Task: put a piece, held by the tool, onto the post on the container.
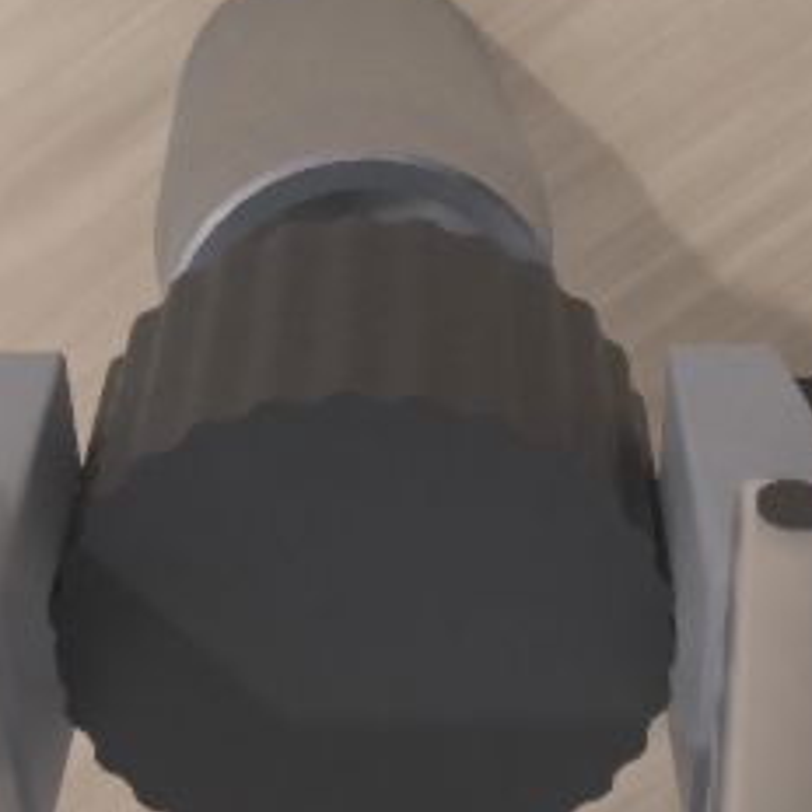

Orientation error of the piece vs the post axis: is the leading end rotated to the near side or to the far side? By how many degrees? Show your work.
Leading end at (372, 462)
20 mm back along its center line: (365, 628)
If it were straight, that would be at (386, 584)
The difference has a component of 44.1 px to the far side
At about 12.96 px/mm, that's 44.1 / 12.96 = 3.4 mm
Its tail end leans asin(3.4 / 20) = 10° that way, so its leading end points to the near side
So: Near side, 10°
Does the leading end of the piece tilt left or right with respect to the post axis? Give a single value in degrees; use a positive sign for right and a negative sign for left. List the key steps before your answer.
Leading end at (372, 462)
20 mm back along its center line: (365, 628)
If it were straight, that would be at (386, 584)
The difference has a component of 26.1 px left
At about 14.75 px/mm, that's 26.1 / 14.75 = 1.8 mm
Its tail end leans asin(1.8 / 20) = 5° that way, so its leading end points right
So: 5
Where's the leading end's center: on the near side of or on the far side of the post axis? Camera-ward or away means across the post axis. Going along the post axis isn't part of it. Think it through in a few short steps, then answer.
Leading end at (372, 462), post at (366, 353)
Gap along the axis ≈ 29.0 mm
Pushed straight on, it lands at (358, 329)
Its miss has a component of 24.2 px to the near side
Scale that way ≈ 10.44 px/mm
Offset = 24.2 / 10.44 = 2.3 mm
So: Near side
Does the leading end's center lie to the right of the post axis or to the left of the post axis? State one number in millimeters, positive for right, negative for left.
-0.5
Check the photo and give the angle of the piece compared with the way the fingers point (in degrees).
0°
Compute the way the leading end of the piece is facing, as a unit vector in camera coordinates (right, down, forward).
[0.00, -0.60, 0.80]
